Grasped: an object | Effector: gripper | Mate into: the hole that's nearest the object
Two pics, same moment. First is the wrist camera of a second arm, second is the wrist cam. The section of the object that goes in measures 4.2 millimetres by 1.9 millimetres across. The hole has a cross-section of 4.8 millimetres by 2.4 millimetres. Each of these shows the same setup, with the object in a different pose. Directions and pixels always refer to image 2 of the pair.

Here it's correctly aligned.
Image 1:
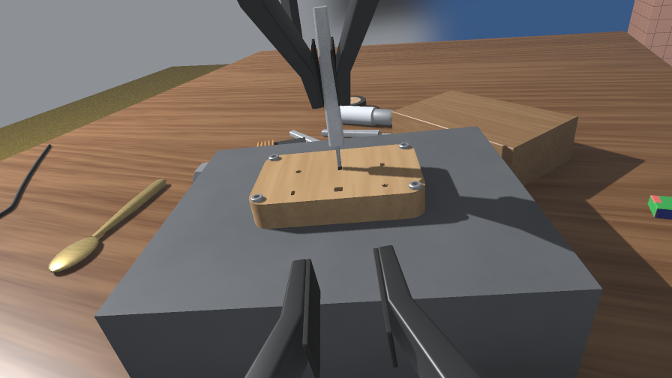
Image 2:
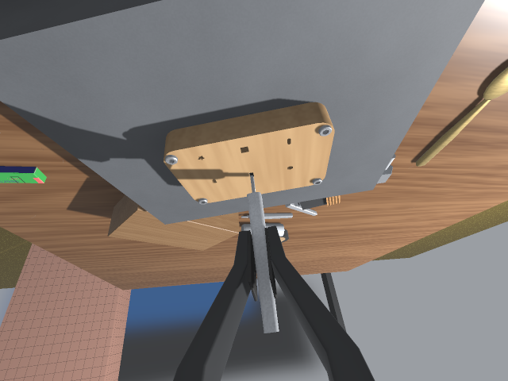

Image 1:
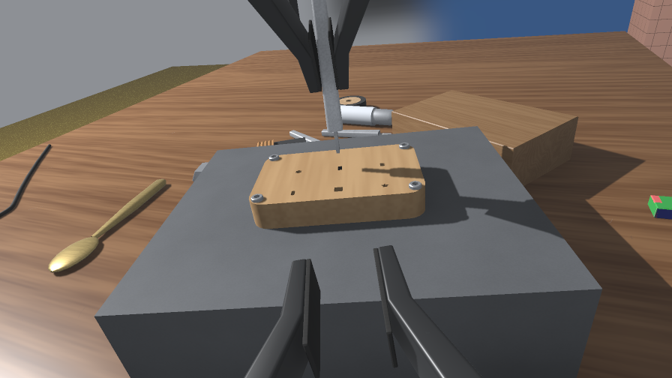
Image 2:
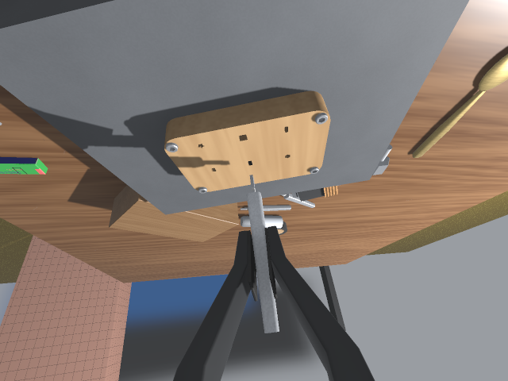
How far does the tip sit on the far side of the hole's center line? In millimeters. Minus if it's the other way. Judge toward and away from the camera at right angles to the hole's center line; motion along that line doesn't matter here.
-0.2

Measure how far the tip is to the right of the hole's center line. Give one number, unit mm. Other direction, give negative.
-0.2

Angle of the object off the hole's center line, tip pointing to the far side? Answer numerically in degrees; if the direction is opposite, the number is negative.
0.2

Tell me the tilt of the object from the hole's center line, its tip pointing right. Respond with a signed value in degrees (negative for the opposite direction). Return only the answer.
-0.2
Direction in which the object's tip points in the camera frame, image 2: [-0.11, -0.86, 0.49]

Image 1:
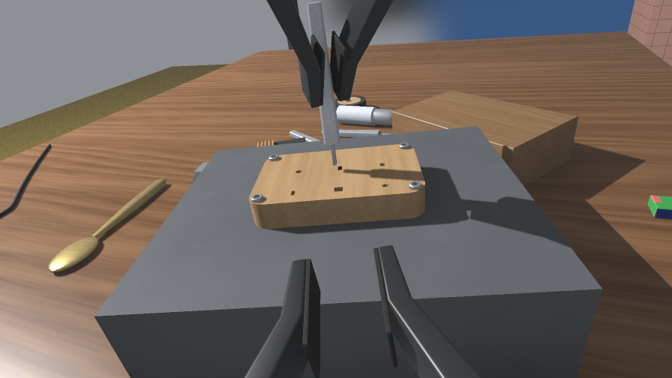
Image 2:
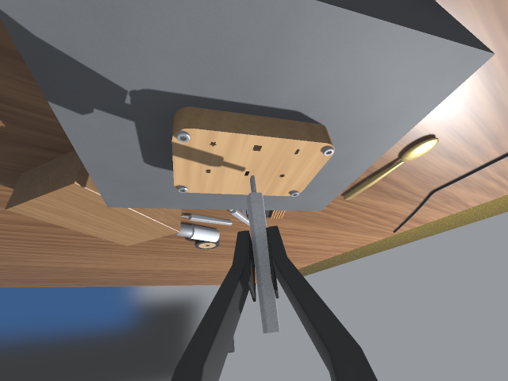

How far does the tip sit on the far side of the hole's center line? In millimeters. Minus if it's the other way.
-1.5

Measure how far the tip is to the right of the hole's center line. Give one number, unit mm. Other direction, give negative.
2.9

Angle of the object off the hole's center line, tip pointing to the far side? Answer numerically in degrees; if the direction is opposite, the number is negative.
0.0

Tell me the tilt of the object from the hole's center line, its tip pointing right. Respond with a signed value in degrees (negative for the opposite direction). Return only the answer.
0.0
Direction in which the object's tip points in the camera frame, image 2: [-0.11, -0.86, 0.50]
